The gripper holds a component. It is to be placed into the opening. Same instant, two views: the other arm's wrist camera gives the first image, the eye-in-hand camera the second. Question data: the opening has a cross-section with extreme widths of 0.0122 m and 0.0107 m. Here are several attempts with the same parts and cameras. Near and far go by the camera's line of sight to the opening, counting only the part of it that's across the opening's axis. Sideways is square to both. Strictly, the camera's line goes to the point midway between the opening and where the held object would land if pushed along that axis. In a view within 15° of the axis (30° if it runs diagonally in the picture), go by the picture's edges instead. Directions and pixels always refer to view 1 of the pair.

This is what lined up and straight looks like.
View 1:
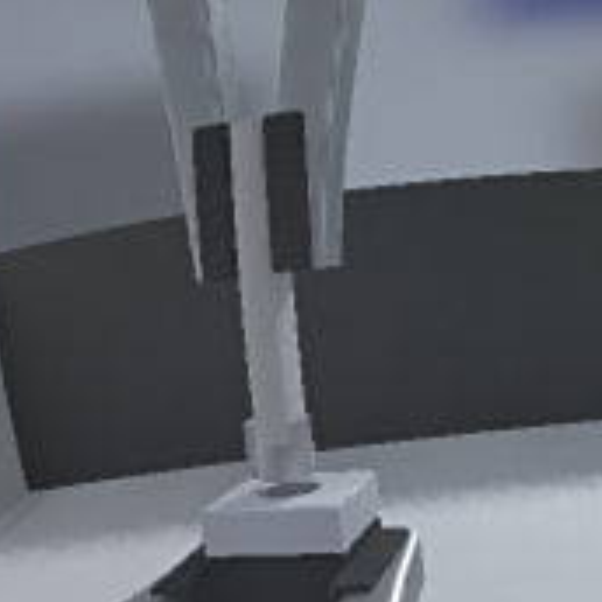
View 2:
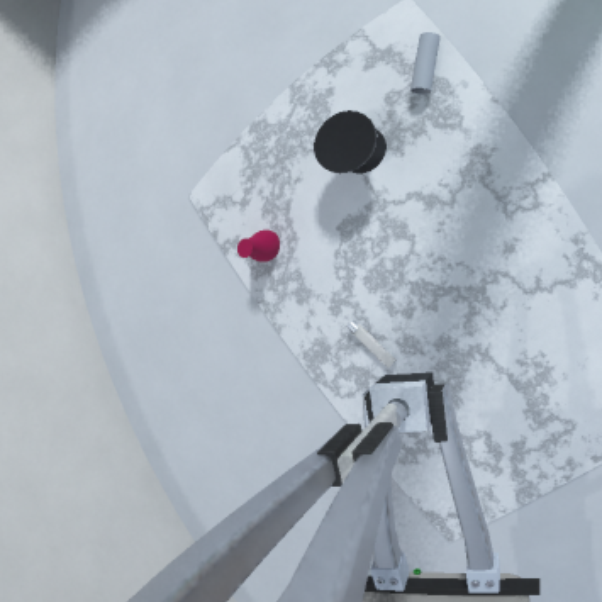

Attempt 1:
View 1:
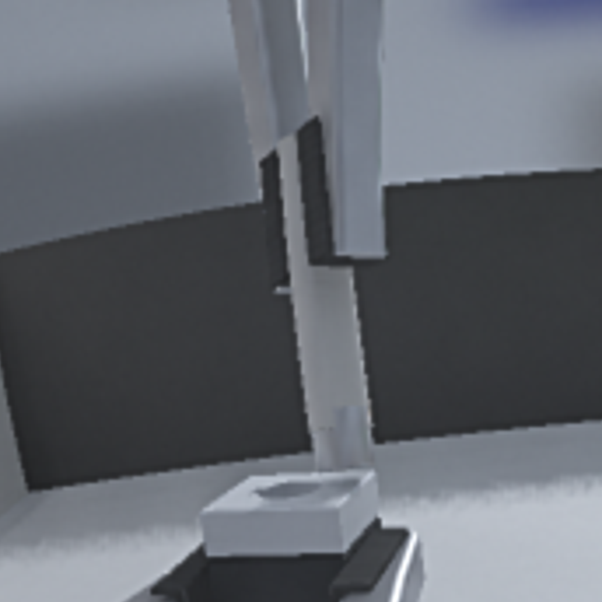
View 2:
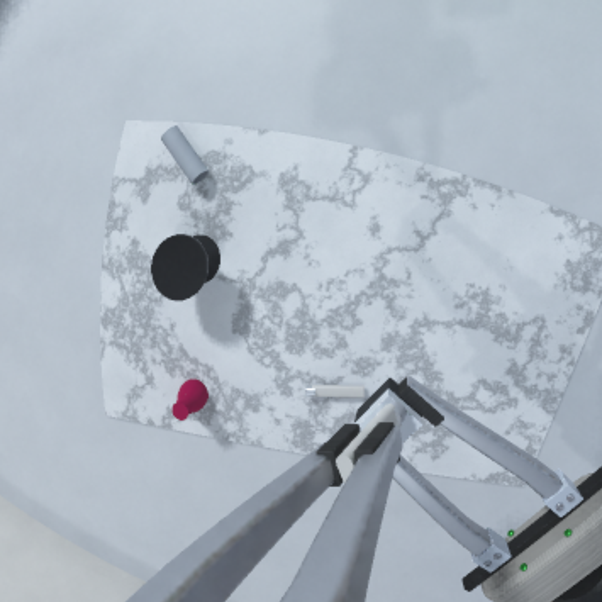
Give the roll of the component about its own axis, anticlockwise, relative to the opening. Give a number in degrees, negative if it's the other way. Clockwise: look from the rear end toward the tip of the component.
-27.9
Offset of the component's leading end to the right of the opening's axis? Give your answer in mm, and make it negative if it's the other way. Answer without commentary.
9.9
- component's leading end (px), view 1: (347, 467)
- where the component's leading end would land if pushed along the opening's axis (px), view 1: (349, 481)

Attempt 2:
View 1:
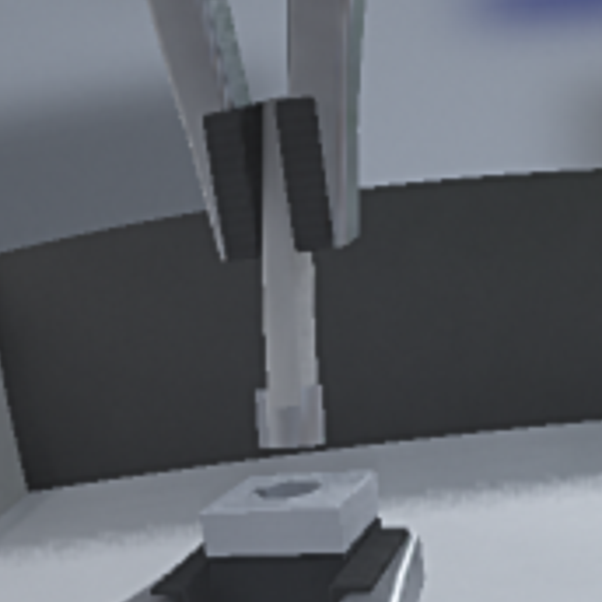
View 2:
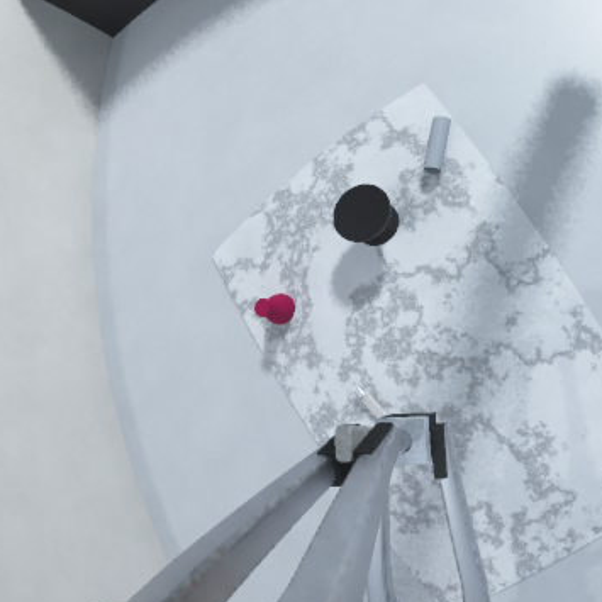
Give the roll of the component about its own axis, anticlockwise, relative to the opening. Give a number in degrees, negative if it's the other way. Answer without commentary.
0.0
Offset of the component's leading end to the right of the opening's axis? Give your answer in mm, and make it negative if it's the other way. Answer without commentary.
2.1
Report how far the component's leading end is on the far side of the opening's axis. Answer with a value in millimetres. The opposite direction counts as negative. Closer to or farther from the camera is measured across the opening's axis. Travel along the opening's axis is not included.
0.5
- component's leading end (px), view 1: (296, 446)
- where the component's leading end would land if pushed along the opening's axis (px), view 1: (301, 486)

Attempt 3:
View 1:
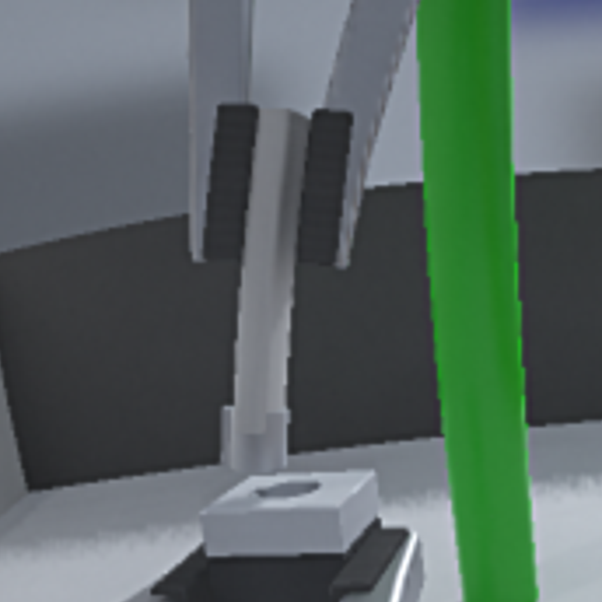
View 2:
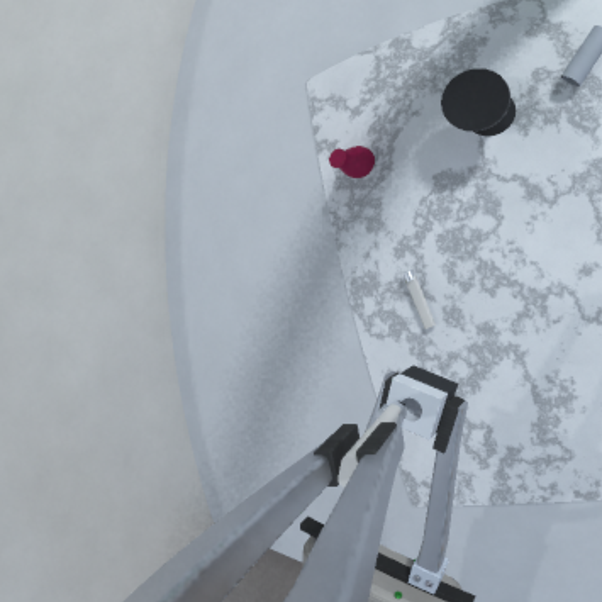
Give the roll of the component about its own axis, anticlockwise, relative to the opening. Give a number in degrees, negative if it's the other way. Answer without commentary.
-1.2
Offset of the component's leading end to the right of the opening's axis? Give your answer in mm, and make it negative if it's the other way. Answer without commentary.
-4.7
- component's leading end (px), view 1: (257, 467)
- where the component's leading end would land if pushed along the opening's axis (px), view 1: (261, 493)

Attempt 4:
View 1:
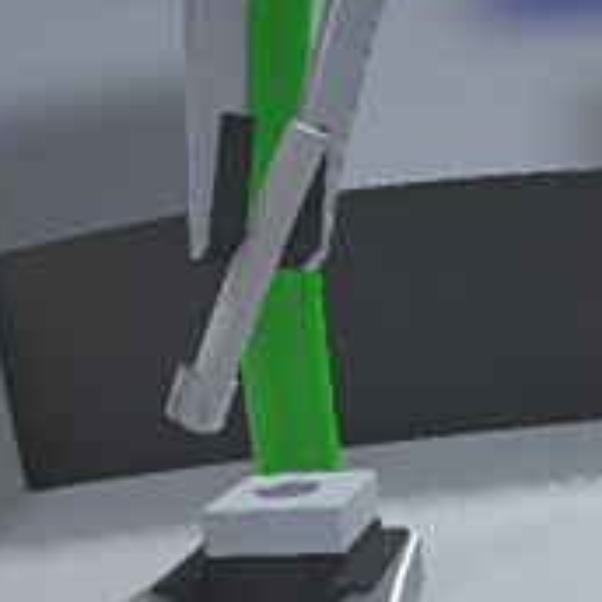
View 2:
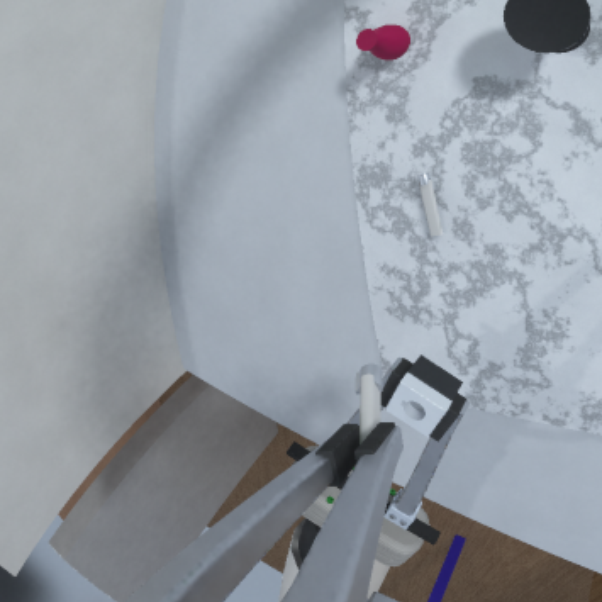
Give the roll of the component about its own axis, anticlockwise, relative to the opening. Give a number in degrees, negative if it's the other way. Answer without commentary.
38.0
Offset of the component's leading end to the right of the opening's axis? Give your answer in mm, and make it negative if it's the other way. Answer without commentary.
-14.4
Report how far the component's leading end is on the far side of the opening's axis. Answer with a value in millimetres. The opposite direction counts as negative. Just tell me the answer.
24.5
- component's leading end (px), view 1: (197, 421)
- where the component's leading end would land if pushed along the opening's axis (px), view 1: (205, 471)
